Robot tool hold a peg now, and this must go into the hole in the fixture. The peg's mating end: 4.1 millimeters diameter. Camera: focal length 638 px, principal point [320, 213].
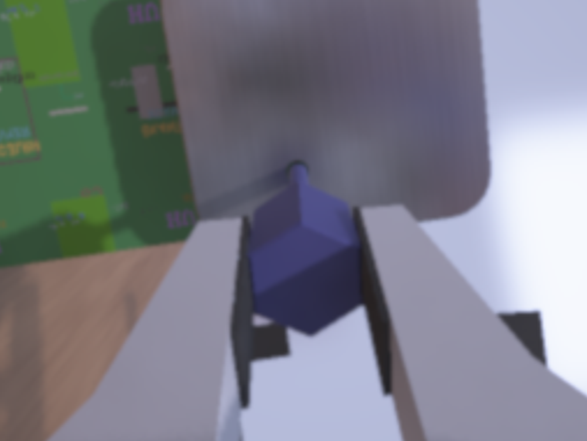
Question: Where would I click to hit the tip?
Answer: [297, 172]

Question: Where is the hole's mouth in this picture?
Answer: [297, 171]

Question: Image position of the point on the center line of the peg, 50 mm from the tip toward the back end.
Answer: [304, 252]

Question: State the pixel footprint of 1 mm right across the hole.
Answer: 4.2

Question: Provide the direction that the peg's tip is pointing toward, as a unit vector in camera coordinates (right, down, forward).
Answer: [-0.05, -0.32, 0.95]

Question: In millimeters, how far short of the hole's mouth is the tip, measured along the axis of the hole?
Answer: Hard to tell from nearly end-on: probably 0 to 11 mm. A side view would settle it.

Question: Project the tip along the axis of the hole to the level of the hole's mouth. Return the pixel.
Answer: [297, 171]

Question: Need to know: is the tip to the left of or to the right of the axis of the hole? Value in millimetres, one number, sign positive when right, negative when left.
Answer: 0

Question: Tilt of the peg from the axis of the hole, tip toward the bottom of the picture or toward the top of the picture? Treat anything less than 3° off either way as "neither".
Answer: up

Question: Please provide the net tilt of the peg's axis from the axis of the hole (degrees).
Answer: 7°
